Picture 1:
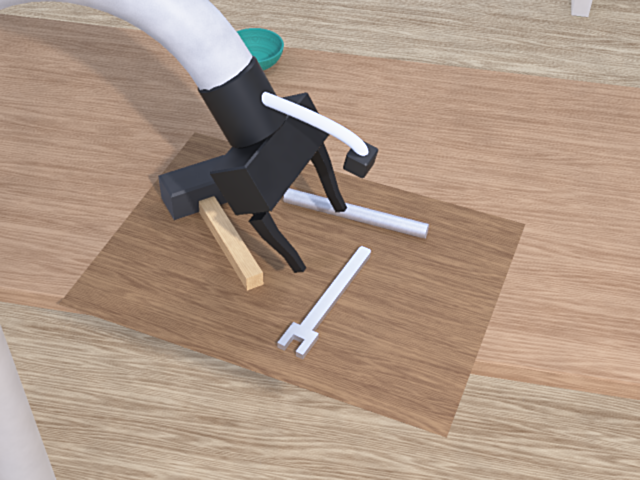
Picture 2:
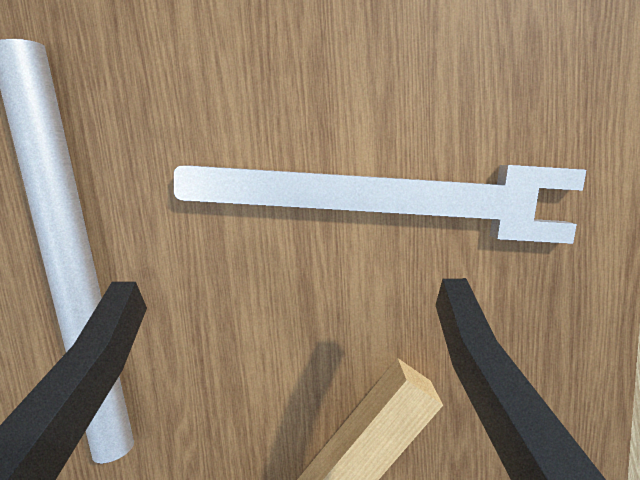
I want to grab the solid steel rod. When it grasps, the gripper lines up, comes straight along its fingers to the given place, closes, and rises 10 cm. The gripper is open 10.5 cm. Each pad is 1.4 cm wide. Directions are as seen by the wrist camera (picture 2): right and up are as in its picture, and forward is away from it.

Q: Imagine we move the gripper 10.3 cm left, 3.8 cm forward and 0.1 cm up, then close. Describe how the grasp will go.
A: It slips out of the fingers as they lift.
